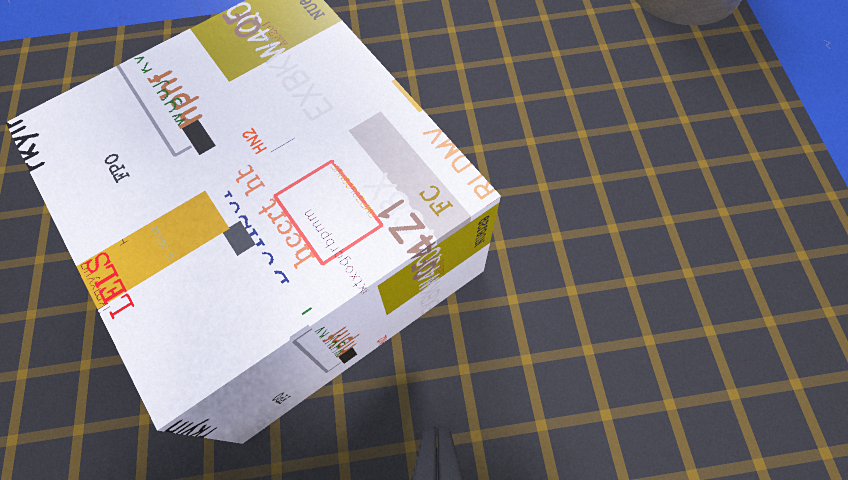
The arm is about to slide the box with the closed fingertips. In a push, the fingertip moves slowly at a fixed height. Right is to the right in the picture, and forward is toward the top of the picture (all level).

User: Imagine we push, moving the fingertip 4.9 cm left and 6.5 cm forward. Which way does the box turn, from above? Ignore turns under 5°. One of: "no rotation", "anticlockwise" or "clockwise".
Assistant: no rotation
